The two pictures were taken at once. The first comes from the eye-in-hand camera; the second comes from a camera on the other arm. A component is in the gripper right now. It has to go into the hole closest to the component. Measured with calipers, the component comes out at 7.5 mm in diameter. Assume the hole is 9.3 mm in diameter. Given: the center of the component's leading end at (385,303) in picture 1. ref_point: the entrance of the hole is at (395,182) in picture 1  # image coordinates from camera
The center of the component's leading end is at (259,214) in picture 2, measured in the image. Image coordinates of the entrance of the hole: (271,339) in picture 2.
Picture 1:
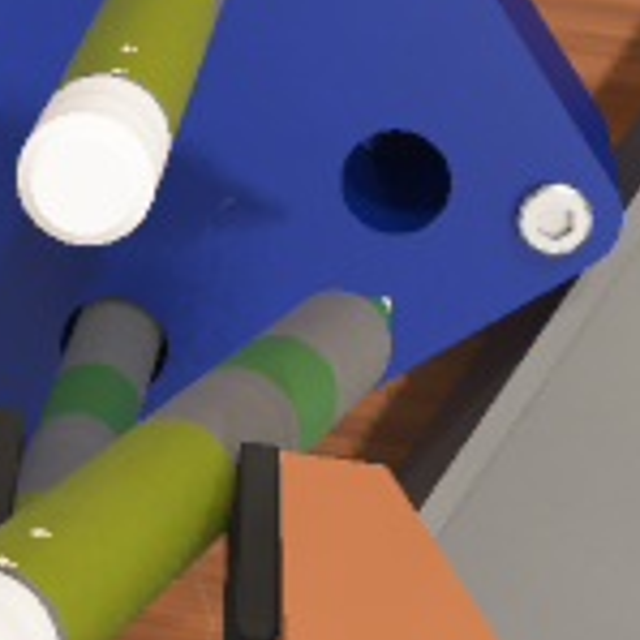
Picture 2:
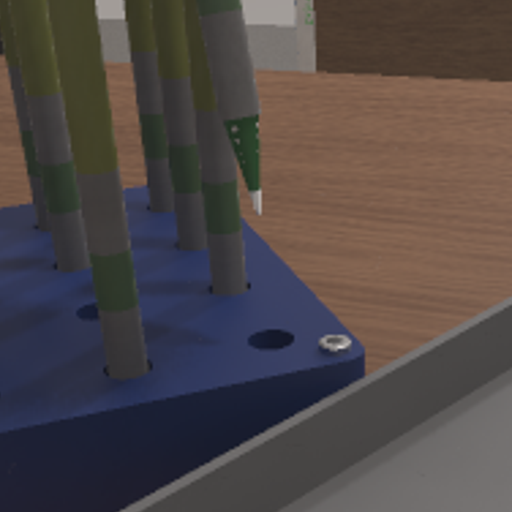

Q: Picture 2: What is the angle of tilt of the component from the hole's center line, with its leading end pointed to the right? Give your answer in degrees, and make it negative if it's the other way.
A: 7
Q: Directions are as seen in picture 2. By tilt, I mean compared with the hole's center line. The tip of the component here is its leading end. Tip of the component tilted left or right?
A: Right
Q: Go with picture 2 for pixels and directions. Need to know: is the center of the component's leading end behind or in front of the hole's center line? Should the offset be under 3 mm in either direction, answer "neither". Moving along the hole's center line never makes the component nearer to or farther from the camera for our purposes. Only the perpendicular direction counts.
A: neither
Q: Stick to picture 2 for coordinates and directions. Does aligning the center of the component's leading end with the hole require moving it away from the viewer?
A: yes
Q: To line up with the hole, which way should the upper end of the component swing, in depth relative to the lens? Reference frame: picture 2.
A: Toward the lens
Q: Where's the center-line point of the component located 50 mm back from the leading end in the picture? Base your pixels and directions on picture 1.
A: (212,451)
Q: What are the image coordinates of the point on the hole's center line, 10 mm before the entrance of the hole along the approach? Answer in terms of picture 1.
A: (392,220)
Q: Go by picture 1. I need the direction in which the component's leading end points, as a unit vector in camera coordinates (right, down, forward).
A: [0.24, -0.11, 0.97]
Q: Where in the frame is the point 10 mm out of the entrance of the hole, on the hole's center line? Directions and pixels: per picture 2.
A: (267,291)
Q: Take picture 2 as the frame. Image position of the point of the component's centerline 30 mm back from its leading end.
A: (225,37)
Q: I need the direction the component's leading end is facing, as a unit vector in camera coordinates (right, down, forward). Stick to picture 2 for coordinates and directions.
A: [0.17, 0.91, 0.38]
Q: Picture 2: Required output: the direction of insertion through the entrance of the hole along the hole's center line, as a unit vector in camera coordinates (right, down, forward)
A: [0.04, 0.82, 0.57]
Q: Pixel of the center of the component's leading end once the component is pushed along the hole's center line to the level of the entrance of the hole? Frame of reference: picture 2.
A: (268,342)
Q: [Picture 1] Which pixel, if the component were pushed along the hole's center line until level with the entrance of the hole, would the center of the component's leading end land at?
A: (394,197)
